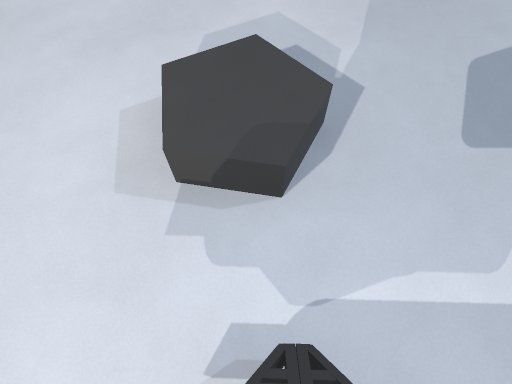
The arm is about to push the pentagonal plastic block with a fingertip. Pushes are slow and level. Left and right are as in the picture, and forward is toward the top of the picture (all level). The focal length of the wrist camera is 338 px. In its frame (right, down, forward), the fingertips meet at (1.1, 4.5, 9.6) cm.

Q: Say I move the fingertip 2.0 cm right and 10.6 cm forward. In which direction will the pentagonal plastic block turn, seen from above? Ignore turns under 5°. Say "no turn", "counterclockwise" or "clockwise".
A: counterclockwise
